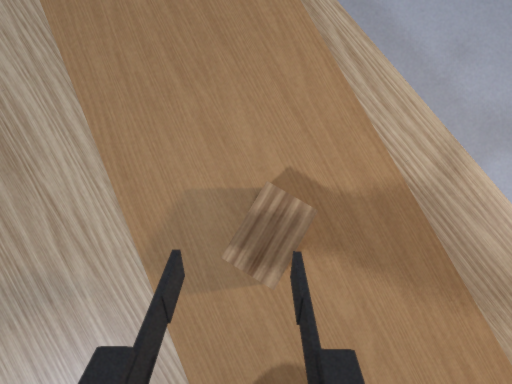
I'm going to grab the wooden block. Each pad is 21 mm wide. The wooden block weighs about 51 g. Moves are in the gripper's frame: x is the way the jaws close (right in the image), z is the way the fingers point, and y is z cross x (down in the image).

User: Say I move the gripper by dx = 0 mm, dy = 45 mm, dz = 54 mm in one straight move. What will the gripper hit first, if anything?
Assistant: The wooden block

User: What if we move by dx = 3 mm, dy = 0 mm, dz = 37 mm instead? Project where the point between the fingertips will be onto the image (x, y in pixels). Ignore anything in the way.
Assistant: (244, 224)

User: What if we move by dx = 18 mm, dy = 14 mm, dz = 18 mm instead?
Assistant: (265, 259)

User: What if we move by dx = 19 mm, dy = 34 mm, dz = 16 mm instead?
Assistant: (266, 281)
